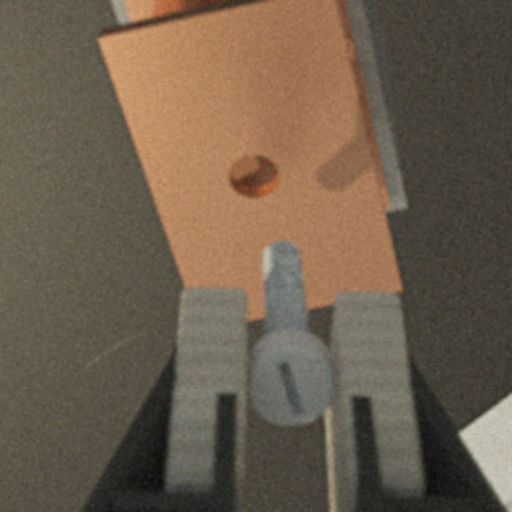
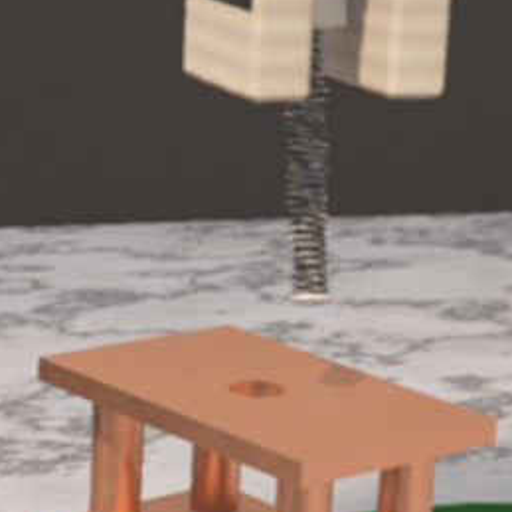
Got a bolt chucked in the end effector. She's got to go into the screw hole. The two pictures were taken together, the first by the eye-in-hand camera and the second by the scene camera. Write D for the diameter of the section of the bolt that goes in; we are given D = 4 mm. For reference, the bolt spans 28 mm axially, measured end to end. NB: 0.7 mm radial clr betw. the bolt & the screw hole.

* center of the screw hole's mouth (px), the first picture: [254, 176]
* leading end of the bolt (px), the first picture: [282, 256]
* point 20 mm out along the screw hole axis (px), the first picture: [252, 289]
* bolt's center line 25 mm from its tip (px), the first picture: [289, 374]
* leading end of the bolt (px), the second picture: [310, 298]
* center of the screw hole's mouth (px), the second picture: [257, 389]
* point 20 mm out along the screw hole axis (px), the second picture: [269, 174]
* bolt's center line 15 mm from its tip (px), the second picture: [306, 129]
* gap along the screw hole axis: 9.3 mm
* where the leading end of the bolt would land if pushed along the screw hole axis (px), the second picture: [304, 397]
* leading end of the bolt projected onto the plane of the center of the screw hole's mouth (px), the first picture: [281, 206]
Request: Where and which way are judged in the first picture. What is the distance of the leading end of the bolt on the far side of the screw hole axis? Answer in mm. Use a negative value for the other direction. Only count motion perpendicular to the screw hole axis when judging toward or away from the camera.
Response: +3.8
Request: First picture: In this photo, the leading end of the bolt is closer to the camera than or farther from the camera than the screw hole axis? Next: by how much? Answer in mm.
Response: farther, 3.8 mm
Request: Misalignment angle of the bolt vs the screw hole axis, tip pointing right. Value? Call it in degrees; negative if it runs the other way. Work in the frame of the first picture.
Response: -1
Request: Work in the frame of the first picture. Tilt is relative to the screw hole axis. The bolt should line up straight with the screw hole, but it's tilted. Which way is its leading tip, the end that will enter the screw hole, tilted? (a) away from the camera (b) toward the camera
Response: a
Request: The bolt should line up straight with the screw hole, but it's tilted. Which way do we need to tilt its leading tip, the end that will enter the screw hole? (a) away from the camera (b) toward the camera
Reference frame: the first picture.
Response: b
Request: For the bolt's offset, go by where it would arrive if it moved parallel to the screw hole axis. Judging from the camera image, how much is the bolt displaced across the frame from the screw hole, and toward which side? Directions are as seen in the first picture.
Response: 2.9 mm toward the right
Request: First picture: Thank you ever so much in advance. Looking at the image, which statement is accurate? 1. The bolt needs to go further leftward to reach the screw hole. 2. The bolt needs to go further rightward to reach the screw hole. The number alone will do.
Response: 1
